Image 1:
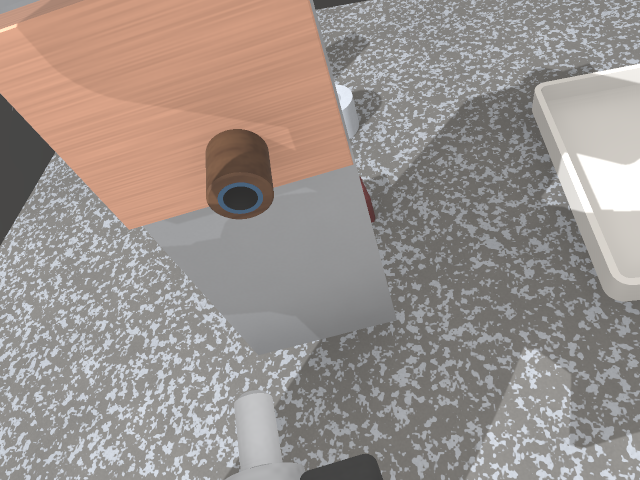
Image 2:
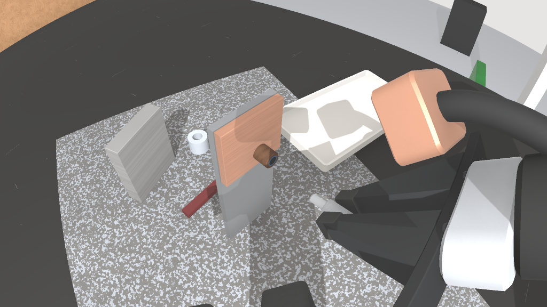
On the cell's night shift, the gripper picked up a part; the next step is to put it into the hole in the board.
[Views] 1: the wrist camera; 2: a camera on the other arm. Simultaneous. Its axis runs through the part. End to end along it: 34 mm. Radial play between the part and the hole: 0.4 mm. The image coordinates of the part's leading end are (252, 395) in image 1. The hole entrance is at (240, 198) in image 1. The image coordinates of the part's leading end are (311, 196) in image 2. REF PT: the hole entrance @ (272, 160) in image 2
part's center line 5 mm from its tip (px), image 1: (257, 430)
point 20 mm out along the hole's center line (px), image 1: (246, 292)
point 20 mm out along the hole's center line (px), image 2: (295, 178)
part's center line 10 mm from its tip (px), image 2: (324, 205)
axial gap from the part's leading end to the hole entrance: 35 mm
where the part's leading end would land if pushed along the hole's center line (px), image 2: (270, 166)
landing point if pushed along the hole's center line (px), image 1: (240, 215)

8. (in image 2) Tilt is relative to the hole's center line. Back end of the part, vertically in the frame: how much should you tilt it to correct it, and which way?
3°, down

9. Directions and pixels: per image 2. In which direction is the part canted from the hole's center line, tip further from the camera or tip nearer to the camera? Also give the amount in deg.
nearer, 2 degrees

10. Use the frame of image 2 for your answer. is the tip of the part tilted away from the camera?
no

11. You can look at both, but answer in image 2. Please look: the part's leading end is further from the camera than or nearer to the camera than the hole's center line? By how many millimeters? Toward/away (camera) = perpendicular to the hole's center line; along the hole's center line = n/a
further, 3 mm

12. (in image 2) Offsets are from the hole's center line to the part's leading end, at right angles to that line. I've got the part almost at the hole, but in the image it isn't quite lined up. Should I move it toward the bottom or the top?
top

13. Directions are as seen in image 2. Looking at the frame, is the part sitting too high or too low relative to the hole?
Too low
